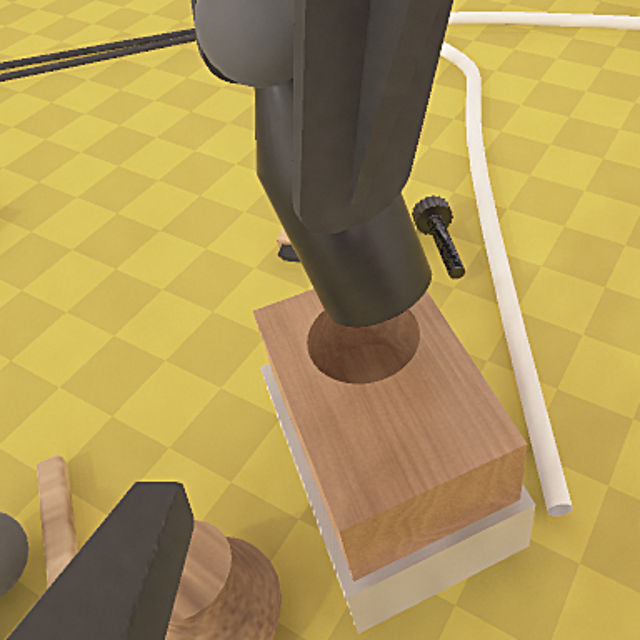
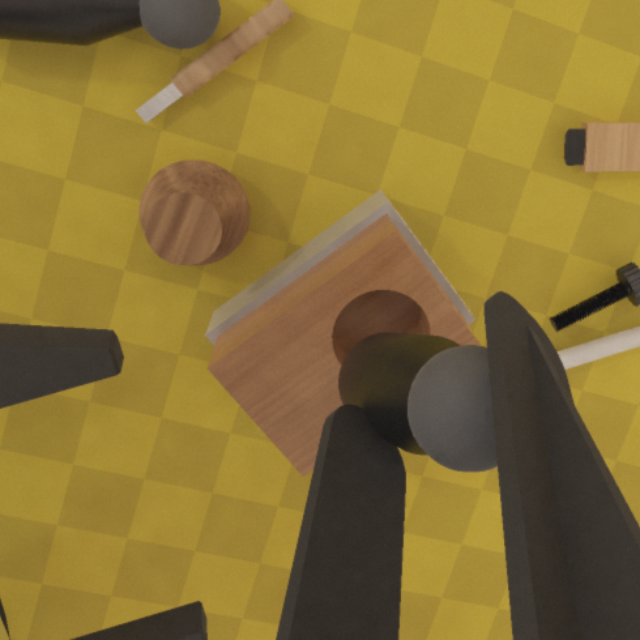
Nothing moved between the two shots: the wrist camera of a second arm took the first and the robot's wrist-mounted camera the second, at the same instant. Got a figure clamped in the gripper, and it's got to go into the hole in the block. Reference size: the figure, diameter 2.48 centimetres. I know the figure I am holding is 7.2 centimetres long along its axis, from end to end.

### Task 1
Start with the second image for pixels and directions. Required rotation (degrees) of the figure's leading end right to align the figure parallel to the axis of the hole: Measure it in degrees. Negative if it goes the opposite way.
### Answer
12.8

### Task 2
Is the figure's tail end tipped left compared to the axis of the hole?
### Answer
No

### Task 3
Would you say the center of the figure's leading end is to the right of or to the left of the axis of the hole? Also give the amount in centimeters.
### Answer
0.17 cm left

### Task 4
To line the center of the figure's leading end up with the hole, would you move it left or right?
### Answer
Right

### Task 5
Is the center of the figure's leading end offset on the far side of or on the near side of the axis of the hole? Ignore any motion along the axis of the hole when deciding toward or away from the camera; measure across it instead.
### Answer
Far side

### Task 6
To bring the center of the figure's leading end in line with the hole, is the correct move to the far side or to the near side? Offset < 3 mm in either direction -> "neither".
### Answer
Near side

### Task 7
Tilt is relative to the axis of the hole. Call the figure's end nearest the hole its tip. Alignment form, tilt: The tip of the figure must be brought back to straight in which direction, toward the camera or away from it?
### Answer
The tip must be brought back 15.7° toward the camera.

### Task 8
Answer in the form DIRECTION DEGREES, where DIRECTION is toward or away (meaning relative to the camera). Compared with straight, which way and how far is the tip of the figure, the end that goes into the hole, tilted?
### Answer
away 15.7
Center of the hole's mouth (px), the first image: [363, 336]
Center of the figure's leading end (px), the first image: [379, 291]
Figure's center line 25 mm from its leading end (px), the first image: [336, 194]
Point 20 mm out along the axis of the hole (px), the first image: [354, 279]
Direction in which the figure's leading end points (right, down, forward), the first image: [0.32, 0.81, 0.50]
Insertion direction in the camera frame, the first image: [0.05, 0.71, 0.70]
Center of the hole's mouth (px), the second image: [381, 337]
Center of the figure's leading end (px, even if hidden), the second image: [386, 381]
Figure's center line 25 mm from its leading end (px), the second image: [414, 390]
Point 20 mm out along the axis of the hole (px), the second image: [389, 364]
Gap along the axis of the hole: 1.76 cm
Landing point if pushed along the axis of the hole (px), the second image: [380, 356]
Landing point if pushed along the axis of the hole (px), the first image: [385, 340]

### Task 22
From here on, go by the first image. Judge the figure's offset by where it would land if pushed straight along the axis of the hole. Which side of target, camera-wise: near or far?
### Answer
Near.

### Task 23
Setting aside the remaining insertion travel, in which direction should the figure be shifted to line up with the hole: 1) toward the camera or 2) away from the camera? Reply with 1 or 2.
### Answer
2
